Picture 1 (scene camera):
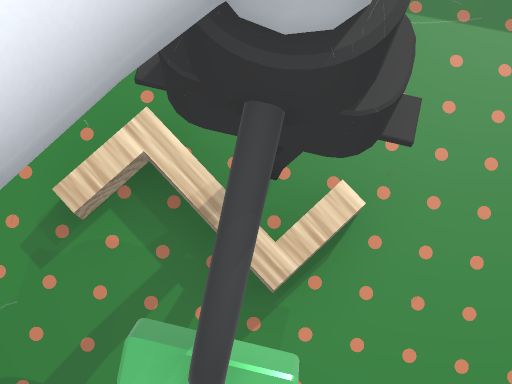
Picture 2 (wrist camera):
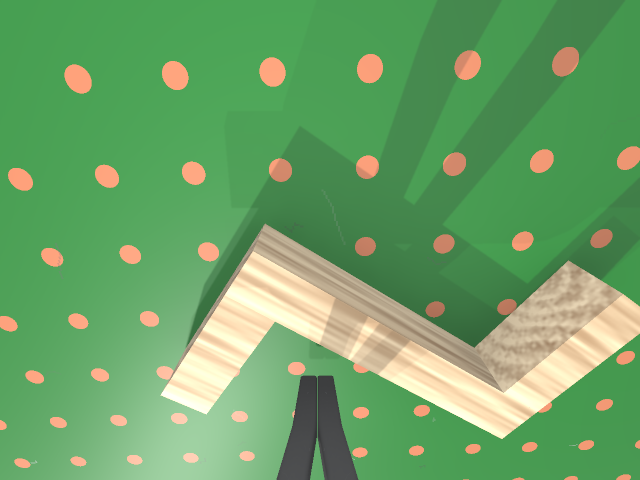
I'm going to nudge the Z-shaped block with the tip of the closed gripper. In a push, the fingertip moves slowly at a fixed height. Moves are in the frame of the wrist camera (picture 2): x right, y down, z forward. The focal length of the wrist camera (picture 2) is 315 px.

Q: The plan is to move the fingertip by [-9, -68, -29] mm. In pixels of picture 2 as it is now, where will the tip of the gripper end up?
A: [285, 205]

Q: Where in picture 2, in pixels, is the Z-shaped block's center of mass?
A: [389, 336]

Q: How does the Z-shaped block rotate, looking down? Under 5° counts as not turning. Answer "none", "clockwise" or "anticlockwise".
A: clockwise
